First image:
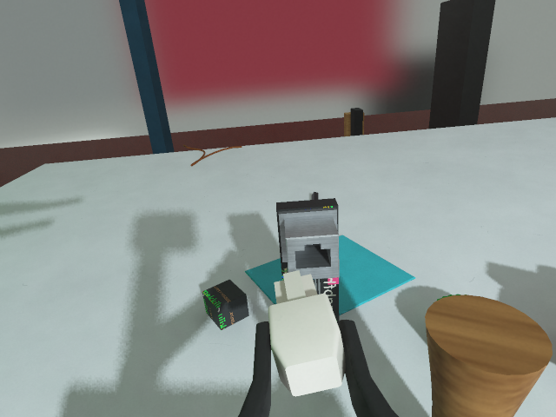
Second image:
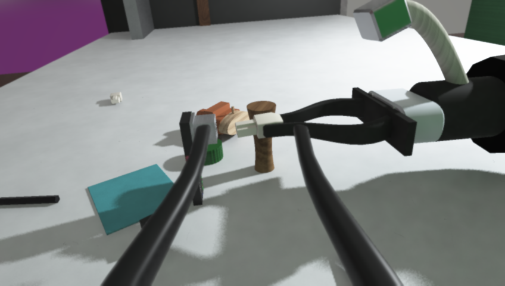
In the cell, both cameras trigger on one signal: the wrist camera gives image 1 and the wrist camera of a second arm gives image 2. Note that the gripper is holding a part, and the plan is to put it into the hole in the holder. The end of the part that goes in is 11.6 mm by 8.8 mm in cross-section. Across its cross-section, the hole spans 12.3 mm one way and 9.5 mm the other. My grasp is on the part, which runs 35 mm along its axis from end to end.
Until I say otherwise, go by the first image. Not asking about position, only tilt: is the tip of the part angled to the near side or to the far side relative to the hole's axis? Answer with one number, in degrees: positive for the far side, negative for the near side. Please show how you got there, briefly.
Tip at (294, 286)
30 mm back along its center line: (310, 358)
If it were straight, that would be at (301, 364)
The difference has a component of 4.5 px to the near side
At about 3.2 px/mm, that's 4.5 / 3.2 = 1.4 mm
Its tail end leans asin(1.4 / 30) = 3° that way, so its tip points to the far side
Final answer: 3

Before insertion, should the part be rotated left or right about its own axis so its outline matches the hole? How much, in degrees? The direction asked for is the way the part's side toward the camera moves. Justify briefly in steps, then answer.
Across its tip, its midline runs from (276, 290) to (312, 282)
Matched to the hole, that would run from (275, 288) to (313, 284)
So it's rolled about 8° left
Final answer: 8° right

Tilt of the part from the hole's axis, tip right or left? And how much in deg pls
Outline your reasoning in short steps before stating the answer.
Tip at (294, 286)
30 mm back along its center line: (310, 358)
If it were straight, that would be at (301, 364)
The difference has a component of 9.4 px right
At about 4.32 px/mm, that's 9.4 / 4.32 = 2.2 mm
Its tail end leans asin(2.2 / 30) = 4° that way, so its tip points left
Final answer: 4° left
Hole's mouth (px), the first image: (313, 258)
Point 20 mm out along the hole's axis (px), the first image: (320, 294)
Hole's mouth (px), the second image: (216, 128)
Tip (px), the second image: (236, 130)
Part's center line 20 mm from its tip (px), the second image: (262, 125)
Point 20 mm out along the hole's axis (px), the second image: (241, 125)
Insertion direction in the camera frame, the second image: [-0.99, 0.10, -0.06]
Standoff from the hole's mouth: 15.2 mm
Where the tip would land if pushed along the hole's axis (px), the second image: (216, 132)
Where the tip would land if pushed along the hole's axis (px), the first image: (292, 260)
